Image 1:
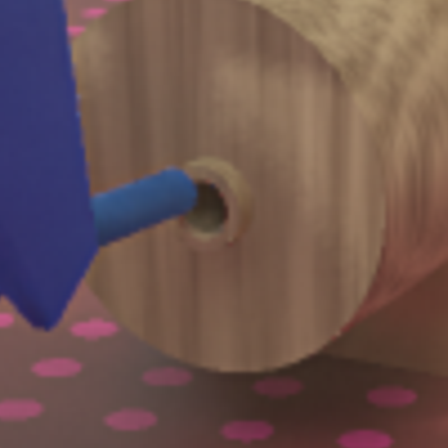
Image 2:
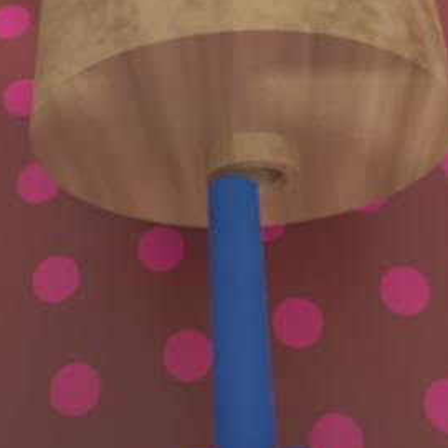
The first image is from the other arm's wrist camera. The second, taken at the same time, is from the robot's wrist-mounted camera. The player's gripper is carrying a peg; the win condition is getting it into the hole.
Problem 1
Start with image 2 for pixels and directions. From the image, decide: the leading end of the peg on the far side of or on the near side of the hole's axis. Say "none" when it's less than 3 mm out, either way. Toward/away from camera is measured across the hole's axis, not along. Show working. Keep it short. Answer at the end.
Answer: Image 2: tip at [232, 186], hole at [253, 181]
Image 1: tip at [176, 191], hole at [200, 208]
Let g be the gap along the axis, d the offset away from image 2's camera, and s the offset to the right in image 2
s ≈ -2.5 mm
In image 2 it looks 0.4 mm out along the axis: 0.91 g + 0.41 d + 0.01 s = 0.4
In image 1 it looks -3.4 mm across the axis (down is positive): 0.84 d + 0.54 s = -3.4
Solving: g = 1.6 mm, d = -2.4 mm
So: none

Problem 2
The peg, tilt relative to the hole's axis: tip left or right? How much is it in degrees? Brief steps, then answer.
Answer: Tip at [232, 186]
20 mm back along its center line: [240, 357]
If it were straight, that would be at [240, 360]
The difference has a component of 0.7 px right
At about 9.46 px/mm, that's 0.7 / 9.46 = 0.1 mm
Its rear end leans asin(0.1 / 20) = 0° that way
So: 0°

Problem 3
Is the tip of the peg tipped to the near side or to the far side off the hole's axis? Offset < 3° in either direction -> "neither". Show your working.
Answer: Tip at [232, 186]
20 mm back along its center line: [240, 357]
If it were straight, that would be at [240, 360]
The difference has a component of 3.4 px to the near side
At about 2.48 px/mm, that's 3.4 / 2.48 = 1.4 mm
Its rear end leans asin(1.4 / 20) = 4° that way, so its tip points to the far side
So: Far side
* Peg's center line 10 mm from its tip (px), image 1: [136, 206]
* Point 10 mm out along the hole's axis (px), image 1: [160, 229]
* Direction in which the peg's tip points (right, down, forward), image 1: [0.42, -0.31, 0.85]
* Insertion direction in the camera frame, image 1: [0.42, -0.37, 0.83]
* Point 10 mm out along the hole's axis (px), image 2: [258, 261]
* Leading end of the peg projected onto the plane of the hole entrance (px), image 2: [232, 174]
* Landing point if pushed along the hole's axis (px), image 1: [183, 188]

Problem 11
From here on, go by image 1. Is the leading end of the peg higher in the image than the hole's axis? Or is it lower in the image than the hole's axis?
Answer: Higher

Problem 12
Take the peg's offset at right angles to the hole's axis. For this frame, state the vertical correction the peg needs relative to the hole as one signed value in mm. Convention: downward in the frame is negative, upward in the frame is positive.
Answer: -3.4 mm

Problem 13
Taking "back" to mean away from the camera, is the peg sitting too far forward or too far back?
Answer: too far back

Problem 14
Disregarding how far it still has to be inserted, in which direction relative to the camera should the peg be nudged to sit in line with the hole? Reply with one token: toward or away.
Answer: toward
